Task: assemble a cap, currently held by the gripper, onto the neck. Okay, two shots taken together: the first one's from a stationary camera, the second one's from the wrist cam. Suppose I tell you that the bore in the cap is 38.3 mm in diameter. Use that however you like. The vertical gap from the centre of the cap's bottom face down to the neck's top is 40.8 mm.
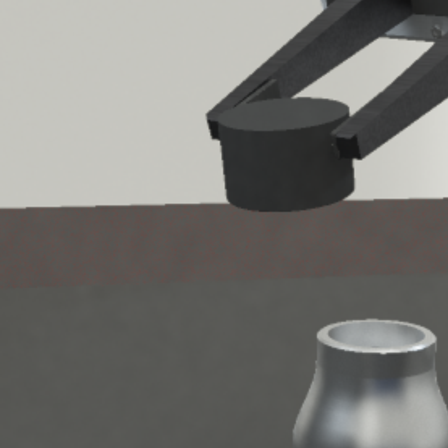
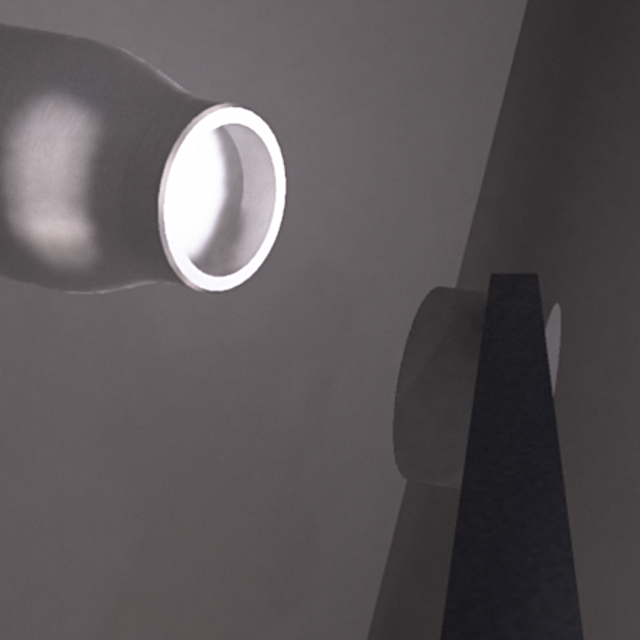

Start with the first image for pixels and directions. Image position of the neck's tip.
(376, 334)

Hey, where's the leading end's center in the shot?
(290, 192)

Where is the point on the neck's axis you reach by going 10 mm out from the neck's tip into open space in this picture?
(377, 303)

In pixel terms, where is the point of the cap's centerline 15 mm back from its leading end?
(286, 146)

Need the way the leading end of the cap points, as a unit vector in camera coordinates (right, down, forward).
[0.06, 0.89, 0.44]

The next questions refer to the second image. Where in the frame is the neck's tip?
(230, 201)

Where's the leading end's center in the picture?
(425, 382)

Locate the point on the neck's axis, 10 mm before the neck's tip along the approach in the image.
(273, 211)

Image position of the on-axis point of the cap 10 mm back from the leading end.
(471, 389)

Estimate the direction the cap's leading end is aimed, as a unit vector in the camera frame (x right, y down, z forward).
[-0.98, -0.15, 0.14]

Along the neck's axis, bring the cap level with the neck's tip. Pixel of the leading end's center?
(261, 338)

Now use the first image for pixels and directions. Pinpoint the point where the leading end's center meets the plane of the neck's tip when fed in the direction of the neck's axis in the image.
(290, 316)

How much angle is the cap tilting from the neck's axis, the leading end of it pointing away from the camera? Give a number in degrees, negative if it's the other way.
+7

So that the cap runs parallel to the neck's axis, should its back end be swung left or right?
right

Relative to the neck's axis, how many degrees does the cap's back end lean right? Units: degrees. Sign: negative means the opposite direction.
-5

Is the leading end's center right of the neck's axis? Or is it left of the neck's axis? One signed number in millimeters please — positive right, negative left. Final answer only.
-27.8

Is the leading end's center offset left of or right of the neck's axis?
left

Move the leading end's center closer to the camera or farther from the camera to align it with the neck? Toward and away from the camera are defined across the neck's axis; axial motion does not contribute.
closer

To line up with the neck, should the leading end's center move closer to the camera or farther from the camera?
closer

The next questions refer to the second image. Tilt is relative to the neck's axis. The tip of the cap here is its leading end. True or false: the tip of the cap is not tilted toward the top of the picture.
True

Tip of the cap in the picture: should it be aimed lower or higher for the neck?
higher
